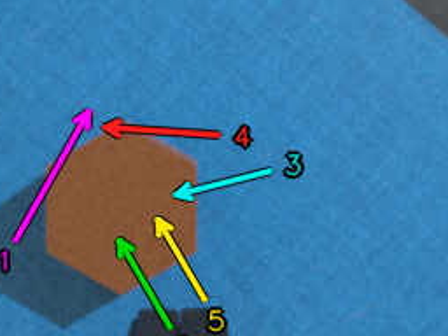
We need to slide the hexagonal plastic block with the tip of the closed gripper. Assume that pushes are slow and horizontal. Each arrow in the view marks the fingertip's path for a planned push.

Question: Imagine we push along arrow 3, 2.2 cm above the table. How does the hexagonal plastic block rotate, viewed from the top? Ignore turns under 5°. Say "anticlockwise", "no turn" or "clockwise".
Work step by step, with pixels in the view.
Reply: The push goes from [270, 171] to [176, 194].
In the view, it goes mostly left.
The center of mass is at [125, 204]. Projected to the push's height, it's at [122, 207].
The push's line passes through the center of mass.
Pushing left, through the center of mass, slides it with almost no turn.
Answer: no turn
